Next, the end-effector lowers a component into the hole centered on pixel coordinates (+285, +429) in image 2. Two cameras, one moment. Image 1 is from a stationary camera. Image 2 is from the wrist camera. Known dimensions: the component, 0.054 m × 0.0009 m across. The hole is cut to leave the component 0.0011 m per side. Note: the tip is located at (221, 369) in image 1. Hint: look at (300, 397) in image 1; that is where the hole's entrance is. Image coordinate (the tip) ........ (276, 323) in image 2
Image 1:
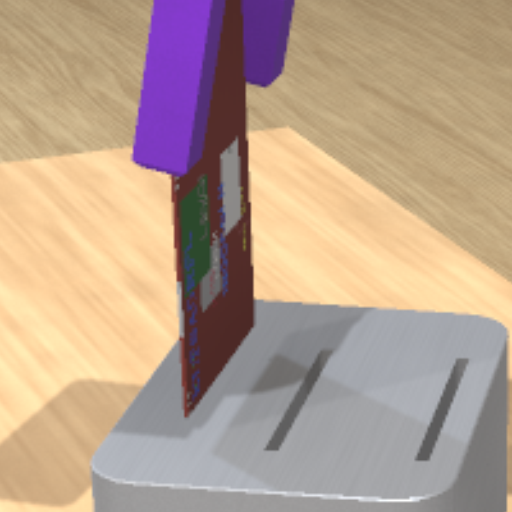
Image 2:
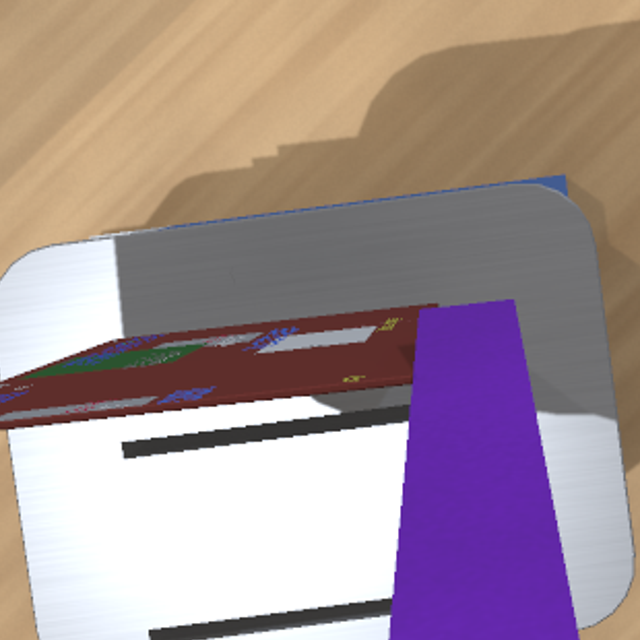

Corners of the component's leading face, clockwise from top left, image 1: (249, 327), (253, 327), (190, 415), (186, 415)
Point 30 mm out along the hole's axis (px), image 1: (297, 274)
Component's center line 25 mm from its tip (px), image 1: (216, 267)
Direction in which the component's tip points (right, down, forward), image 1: [-0.05, 0.92, 0.39]
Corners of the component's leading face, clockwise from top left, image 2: (122, 337), (429, 303), (430, 309), (123, 343)
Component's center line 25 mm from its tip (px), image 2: (248, 340)
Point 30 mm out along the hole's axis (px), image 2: (253, 468)
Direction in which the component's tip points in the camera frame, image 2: [-0.01, -0.03, 1.00]
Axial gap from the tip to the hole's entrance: 5 mm
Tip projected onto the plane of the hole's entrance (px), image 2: (281, 320)
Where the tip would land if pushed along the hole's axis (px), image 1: (222, 388)
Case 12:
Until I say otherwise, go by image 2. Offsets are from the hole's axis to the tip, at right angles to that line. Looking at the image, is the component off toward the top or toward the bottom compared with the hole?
It's off toward the top of the image.
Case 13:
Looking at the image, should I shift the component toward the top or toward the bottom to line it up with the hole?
Shift it toward the bottom of the image.
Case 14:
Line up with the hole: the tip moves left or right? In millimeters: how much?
1 mm right
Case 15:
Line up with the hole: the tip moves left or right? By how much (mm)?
1 mm right
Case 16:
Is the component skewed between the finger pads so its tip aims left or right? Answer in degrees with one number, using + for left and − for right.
0
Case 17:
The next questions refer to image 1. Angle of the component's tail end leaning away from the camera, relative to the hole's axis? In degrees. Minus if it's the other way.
0
